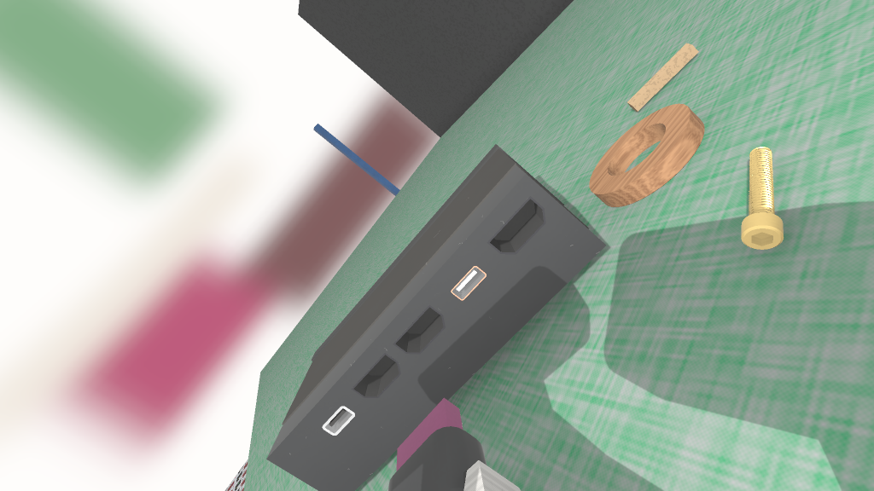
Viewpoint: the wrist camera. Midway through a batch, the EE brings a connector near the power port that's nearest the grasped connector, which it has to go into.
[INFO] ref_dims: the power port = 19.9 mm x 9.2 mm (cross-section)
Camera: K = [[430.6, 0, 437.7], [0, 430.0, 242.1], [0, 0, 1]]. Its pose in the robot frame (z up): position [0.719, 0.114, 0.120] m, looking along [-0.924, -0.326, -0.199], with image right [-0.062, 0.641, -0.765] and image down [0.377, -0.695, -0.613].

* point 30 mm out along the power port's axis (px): [417, 384]
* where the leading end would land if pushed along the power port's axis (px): [435, 342]
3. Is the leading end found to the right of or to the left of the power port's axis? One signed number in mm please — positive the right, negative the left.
5.0
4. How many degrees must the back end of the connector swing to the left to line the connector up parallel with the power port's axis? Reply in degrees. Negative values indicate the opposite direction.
3
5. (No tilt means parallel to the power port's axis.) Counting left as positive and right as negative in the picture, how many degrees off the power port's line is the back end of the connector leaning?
-3°
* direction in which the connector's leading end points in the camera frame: [-0.06, -0.23, 0.97]
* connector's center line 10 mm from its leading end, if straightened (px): [432, 461]
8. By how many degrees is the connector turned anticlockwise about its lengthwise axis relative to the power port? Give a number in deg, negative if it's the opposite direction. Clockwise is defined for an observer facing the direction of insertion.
0
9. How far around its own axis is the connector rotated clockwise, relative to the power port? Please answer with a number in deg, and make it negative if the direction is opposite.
0
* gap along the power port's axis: 45.0 mm
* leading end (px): [433, 431]
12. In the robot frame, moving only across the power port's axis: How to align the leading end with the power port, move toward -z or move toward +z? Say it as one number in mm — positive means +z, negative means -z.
6.2
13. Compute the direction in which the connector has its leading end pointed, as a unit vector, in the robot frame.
[-0.98, -0.19, -0.01]
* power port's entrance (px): [421, 332]
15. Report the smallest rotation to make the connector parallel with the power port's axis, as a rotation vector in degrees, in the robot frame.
[0, 0, -6]
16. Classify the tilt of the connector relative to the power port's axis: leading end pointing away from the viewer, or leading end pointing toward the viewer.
away
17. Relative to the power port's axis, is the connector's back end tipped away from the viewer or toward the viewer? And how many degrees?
5° toward
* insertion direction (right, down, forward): [0.01, -0.31, 0.95]
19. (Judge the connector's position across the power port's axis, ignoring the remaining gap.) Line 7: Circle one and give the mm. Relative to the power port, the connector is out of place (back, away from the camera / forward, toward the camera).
Back, away from the camera, 3.6 mm
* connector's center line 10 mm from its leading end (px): [434, 458]
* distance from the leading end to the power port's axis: 6.2 mm
